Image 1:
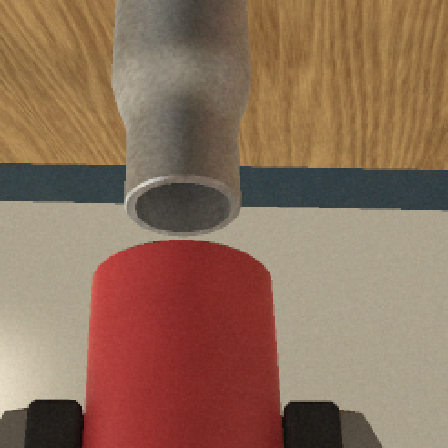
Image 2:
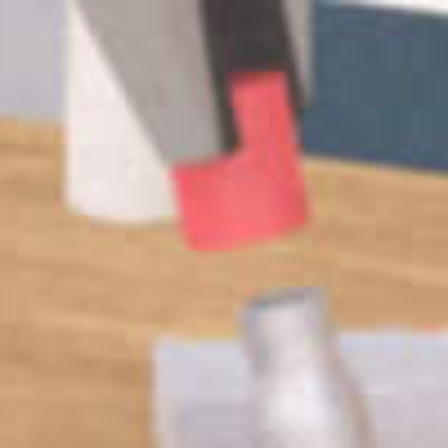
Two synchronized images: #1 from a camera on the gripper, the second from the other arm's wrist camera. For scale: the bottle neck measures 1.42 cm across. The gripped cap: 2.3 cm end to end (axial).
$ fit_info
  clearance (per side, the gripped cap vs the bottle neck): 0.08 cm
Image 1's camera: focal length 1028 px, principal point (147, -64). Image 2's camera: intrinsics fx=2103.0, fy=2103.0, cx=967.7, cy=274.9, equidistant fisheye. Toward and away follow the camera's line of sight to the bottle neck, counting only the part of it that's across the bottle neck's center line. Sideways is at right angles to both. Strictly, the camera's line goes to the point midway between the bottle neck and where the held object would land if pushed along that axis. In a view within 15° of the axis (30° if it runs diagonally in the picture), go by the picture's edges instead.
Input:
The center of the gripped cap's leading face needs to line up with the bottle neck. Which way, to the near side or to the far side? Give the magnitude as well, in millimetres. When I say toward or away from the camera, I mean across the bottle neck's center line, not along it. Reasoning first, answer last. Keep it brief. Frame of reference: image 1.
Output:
Image 1: leading end at (181, 283), bottle neck at (182, 208)
Image 2: leading end at (249, 233), bottle neck at (281, 298)
Let g be the gap along the axis, d the offset away from image 1's camera, and s the offset to the right in image 1
s ≈ -0.2 mm
In image 1 it looks 8.0 mm out along the axis: 0.87 g + 0.5 d = 8.0
In image 2 it looks -2.7 mm across the axis (right is positive): 0.9 d + 0.44 s = -2.7
Solving: g = 10.9 mm, d = -2.9 mm
Answer: far side, 2.9 mm
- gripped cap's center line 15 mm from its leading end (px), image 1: (182, 423)
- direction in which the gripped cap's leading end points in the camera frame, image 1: [0.02, -0.71, 0.70]
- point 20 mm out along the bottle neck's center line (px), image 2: (253, 172)
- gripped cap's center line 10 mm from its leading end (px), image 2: (235, 169)
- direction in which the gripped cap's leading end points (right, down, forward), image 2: [0.14, 0.96, 0.25]
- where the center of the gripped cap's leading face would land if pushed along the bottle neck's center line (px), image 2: (264, 301)
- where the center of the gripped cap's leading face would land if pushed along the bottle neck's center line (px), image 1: (180, 195)
